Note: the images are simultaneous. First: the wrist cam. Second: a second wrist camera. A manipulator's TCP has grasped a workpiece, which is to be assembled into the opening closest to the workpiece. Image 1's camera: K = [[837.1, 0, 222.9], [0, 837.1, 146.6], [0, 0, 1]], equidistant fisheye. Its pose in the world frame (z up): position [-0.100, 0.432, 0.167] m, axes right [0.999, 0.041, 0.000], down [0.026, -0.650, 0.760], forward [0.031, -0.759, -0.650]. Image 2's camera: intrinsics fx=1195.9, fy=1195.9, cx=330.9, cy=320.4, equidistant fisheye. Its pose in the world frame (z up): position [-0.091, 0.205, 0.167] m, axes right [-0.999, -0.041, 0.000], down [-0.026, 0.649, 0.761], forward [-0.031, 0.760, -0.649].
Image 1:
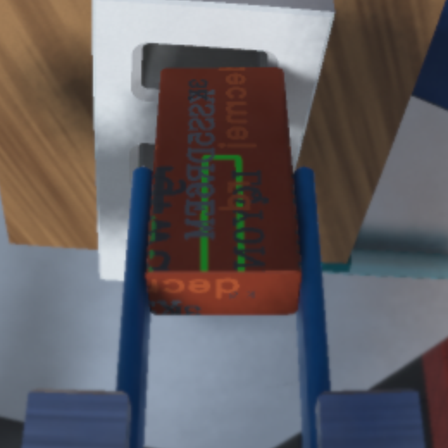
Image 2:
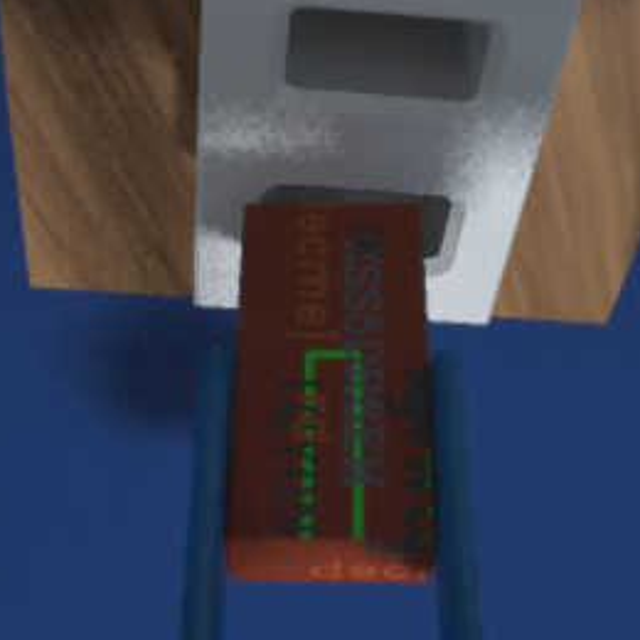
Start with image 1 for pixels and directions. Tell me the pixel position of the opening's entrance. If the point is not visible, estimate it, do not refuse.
[203, 76]
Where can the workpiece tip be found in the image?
[222, 90]
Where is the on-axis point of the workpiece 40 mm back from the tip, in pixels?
[223, 255]
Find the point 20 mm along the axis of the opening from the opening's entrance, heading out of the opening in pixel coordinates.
[201, 157]
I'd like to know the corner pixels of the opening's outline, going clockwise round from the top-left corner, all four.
[141, 49], [269, 57], [261, 102], [140, 94]
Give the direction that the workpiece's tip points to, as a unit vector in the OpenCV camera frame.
[-0.01, -0.70, 0.71]
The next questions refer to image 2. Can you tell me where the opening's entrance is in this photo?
[359, 232]
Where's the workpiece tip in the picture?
[333, 229]
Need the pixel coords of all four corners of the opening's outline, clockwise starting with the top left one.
[274, 193], [454, 206], [439, 268], [268, 257]
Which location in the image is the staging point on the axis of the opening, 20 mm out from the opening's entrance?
[362, 347]
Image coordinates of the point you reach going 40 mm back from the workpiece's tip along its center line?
[331, 501]
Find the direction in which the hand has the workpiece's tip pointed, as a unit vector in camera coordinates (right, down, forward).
[0.01, -0.81, 0.58]
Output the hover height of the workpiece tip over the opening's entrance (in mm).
1.6 mm
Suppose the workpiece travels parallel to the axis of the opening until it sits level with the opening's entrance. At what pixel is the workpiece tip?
[333, 221]
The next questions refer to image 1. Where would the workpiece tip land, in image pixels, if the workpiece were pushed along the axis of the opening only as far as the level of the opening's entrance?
[222, 84]
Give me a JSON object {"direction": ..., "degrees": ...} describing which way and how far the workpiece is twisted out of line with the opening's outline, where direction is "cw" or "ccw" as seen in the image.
{"direction": "ccw", "degrees": 6}
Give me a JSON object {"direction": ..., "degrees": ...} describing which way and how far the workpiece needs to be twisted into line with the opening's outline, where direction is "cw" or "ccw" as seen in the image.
{"direction": "cw", "degrees": 6}
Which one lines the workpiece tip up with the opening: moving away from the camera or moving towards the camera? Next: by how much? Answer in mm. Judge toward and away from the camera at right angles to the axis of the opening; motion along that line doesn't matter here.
towards, 2.0 mm
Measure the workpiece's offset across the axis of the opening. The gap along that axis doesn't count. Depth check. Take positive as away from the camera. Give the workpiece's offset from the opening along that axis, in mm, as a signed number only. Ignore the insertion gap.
+2.0
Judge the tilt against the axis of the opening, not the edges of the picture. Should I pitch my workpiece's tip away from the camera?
No.
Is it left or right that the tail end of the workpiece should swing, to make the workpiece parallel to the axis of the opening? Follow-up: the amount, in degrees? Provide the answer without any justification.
0°
